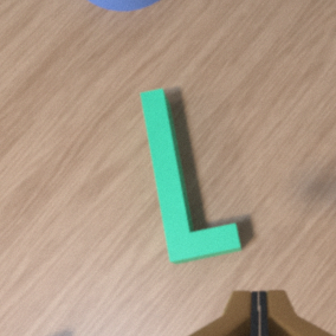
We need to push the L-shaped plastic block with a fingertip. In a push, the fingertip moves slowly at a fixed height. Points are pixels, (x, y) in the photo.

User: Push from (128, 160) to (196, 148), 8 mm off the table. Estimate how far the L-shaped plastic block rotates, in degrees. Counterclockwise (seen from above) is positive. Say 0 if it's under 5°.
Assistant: -39
